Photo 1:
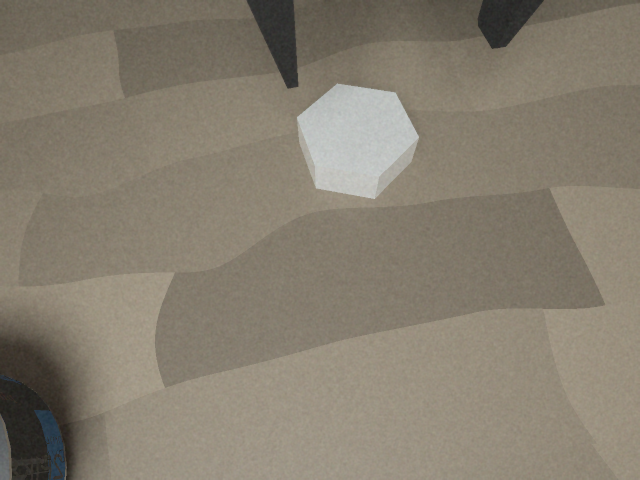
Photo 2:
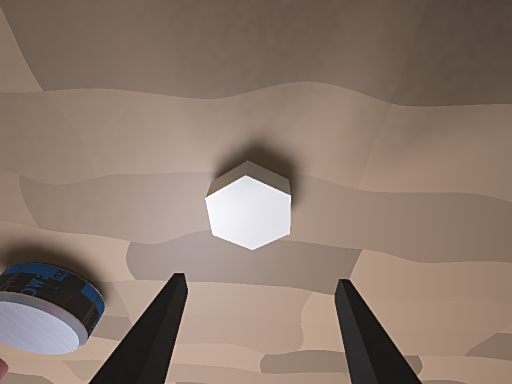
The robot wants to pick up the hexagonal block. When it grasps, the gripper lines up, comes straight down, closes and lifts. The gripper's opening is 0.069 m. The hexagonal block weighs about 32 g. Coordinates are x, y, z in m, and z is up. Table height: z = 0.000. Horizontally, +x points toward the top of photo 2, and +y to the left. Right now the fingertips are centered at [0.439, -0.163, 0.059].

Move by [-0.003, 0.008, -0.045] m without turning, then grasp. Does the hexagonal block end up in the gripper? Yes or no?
Yes

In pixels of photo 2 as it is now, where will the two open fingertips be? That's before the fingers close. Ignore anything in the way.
[193, 223] and [305, 226]

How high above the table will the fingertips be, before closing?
0.014 m
